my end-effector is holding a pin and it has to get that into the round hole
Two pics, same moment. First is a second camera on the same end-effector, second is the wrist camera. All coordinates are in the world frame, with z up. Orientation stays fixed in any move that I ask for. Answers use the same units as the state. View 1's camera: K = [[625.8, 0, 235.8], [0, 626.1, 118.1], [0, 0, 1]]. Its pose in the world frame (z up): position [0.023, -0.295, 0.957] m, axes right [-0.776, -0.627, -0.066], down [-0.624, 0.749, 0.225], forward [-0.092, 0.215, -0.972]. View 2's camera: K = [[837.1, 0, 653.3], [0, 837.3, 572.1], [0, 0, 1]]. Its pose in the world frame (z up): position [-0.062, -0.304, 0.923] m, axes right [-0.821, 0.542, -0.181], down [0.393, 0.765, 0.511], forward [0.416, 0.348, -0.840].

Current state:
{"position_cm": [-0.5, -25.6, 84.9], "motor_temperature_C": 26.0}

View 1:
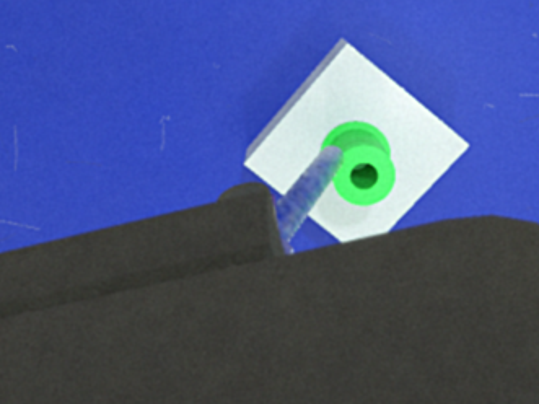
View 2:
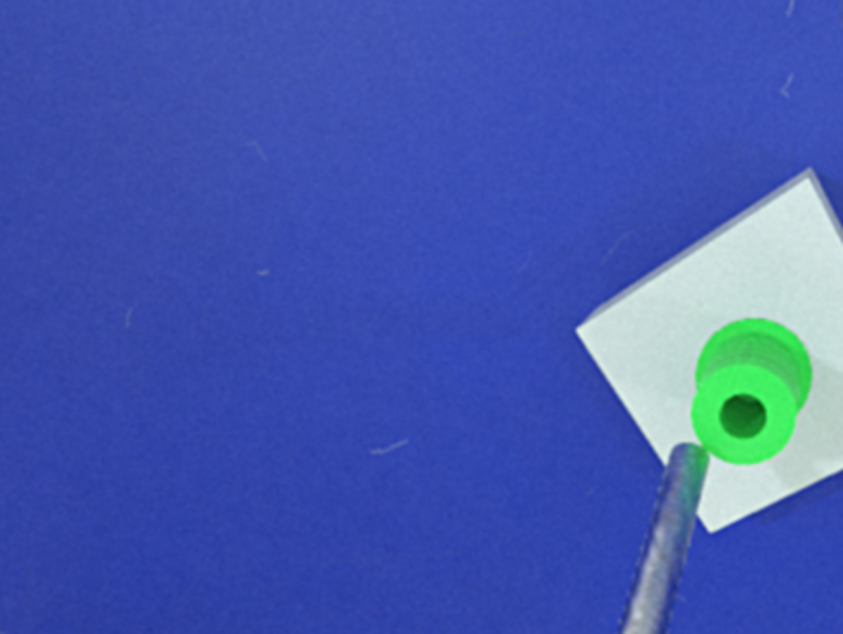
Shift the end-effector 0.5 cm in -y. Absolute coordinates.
[-0.5, -26.1, 84.9]
